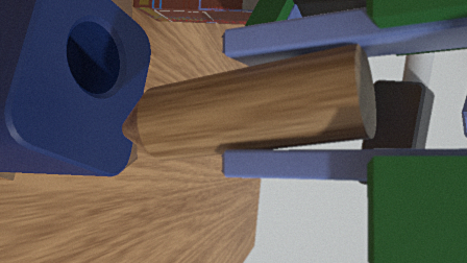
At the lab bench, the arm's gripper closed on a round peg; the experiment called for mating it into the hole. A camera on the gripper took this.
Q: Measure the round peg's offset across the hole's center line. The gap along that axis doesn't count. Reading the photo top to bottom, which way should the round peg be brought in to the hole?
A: Toward the top
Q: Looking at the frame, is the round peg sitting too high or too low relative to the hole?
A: Too low
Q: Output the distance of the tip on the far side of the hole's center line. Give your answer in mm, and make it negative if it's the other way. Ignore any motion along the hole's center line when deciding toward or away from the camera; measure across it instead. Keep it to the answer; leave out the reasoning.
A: -4.2
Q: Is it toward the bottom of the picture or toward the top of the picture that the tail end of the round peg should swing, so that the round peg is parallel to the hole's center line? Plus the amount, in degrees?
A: Down, 6 degrees
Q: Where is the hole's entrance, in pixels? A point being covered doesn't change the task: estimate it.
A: (98, 57)
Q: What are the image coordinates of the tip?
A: (127, 129)
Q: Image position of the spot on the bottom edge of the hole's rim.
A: (103, 93)
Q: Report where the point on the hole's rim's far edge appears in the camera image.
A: (123, 58)
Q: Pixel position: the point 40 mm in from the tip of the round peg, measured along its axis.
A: (318, 98)
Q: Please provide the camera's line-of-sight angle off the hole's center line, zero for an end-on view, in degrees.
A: 46 degrees
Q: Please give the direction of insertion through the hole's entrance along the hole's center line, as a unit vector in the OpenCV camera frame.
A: [-0.89, 0.00, 0.46]
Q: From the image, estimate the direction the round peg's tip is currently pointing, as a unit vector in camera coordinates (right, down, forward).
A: [-0.88, 0.10, 0.47]
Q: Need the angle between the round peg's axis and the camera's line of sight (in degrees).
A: 49 degrees
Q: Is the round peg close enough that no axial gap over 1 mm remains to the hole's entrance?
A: No
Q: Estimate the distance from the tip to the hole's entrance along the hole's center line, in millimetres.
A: 9.5 mm
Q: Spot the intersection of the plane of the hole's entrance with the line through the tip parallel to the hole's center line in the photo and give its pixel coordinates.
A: (93, 130)
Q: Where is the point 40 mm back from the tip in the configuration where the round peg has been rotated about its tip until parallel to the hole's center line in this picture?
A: (320, 124)
